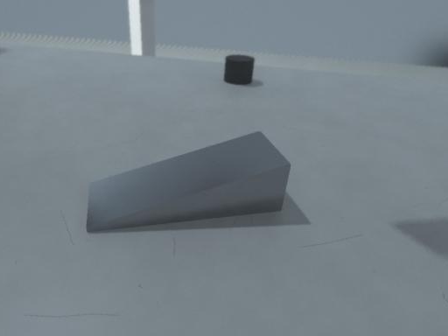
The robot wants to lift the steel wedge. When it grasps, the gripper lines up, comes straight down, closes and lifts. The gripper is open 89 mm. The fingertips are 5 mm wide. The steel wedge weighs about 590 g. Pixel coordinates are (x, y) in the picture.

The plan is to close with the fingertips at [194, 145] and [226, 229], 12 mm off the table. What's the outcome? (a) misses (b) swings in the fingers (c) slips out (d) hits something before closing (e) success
e
